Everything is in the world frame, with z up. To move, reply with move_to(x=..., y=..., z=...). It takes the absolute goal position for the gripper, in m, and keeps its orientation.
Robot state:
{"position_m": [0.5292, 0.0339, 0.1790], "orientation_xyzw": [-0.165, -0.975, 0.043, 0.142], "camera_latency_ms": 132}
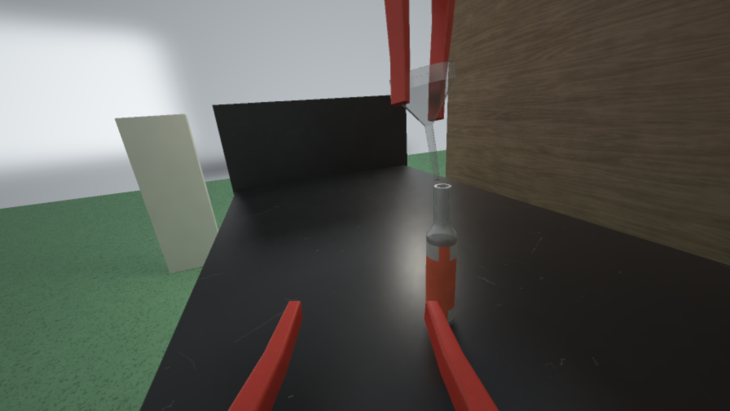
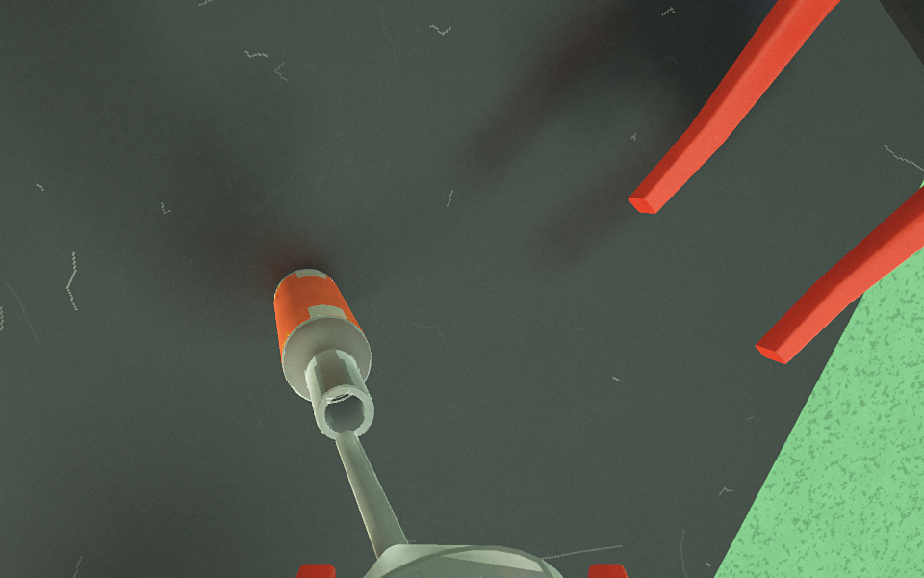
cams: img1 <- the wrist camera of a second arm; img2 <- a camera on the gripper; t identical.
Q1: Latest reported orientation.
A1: [-0.165, -0.975, 0.043, 0.142]

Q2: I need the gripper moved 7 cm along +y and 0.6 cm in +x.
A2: move_to(x=0.5352, y=0.1039, z=0.1790)
